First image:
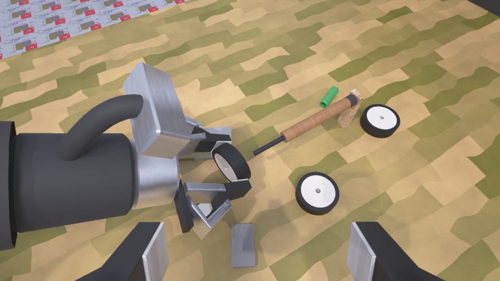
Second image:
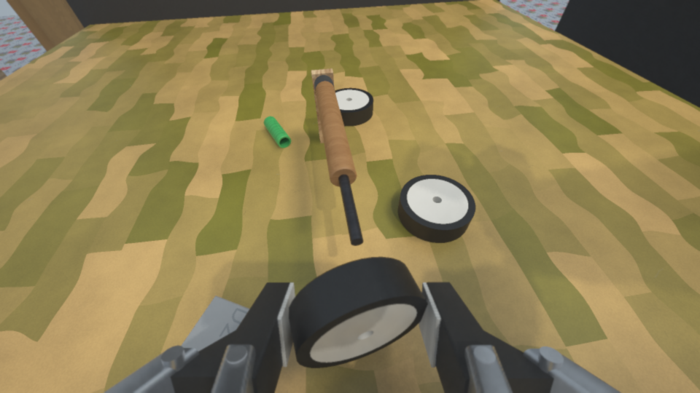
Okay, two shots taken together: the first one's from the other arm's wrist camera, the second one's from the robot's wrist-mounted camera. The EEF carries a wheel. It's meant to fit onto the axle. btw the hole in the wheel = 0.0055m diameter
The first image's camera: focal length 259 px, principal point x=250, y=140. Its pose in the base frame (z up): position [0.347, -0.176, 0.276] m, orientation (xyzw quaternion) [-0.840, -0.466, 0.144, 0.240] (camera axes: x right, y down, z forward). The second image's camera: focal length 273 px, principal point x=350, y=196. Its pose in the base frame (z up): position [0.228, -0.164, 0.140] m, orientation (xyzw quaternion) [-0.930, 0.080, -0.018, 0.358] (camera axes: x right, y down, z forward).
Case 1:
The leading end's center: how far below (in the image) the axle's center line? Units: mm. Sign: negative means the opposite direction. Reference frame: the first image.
-2
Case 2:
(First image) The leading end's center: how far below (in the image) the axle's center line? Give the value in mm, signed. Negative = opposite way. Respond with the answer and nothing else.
-2
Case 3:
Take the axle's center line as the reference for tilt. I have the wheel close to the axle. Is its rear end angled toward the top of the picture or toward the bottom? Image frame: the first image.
Bottom
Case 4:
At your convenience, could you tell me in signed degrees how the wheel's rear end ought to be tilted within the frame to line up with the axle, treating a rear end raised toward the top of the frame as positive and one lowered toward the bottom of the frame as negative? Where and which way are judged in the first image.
+7°
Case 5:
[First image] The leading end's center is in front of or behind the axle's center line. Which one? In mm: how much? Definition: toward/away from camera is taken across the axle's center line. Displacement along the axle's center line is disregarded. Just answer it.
8 mm behind
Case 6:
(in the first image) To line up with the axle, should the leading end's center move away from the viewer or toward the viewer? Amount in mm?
8 mm toward
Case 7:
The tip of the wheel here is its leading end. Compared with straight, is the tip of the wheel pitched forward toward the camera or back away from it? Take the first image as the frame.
The tip is pitched back away from the camera.
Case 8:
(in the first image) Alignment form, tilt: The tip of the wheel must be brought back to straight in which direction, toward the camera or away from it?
The tip must be brought back 8° toward the camera.
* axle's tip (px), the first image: x=254, y=153
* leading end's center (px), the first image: x=236, y=160
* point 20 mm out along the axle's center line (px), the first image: x=237, y=163
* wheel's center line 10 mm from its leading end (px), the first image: x=229, y=166
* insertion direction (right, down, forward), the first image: [0.85, -0.45, 0.27]
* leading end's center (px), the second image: x=350, y=294
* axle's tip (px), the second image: x=357, y=242
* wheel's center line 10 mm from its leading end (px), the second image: x=360, y=322
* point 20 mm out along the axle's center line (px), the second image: x=367, y=292
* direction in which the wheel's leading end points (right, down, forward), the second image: [-0.33, -0.65, 0.68]
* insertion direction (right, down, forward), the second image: [-0.16, -0.73, 0.66]
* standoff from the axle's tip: 17 mm
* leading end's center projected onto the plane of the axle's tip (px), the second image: x=343, y=252
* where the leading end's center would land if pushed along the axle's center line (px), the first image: x=251, y=152
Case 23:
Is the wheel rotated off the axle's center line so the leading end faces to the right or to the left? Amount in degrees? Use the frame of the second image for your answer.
10° left
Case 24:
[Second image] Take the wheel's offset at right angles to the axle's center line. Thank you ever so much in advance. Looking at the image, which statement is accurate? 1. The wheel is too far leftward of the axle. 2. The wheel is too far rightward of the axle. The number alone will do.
1
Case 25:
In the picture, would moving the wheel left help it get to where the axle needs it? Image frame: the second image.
No
